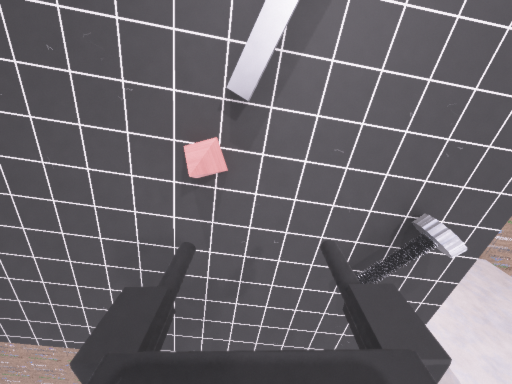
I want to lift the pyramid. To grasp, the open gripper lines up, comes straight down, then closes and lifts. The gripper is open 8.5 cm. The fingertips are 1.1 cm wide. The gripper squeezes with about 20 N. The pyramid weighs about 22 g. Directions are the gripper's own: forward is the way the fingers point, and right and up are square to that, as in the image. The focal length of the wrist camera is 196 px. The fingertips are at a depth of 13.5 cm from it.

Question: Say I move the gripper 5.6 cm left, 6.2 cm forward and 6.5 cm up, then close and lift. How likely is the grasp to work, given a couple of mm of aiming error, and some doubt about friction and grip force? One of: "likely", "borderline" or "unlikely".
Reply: unlikely

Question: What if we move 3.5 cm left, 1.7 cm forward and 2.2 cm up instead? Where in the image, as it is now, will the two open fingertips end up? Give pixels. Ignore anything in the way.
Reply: (149, 209) and (267, 207)

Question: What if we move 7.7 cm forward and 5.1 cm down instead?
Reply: (220, 239) and (294, 238)

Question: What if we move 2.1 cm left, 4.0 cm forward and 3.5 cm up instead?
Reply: (177, 180) and (283, 178)

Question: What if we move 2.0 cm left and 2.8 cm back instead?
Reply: (146, 281) and (298, 279)
